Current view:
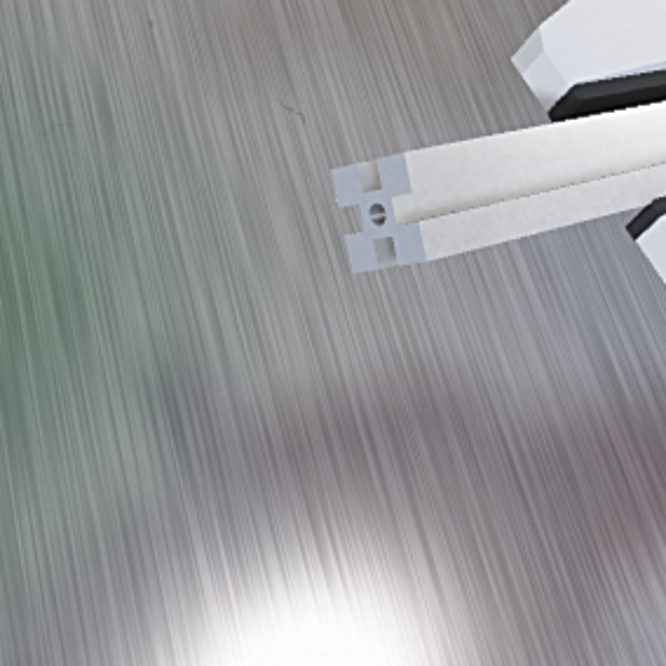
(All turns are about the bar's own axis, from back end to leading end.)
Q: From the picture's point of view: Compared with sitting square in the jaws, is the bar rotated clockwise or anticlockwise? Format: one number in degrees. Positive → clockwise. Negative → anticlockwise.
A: 28

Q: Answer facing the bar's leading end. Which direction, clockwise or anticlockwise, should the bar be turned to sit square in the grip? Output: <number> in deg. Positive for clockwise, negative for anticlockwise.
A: -28

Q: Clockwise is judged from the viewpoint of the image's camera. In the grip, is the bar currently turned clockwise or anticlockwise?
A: clockwise

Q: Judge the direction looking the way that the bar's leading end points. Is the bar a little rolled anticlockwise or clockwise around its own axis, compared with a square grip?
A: anticlockwise
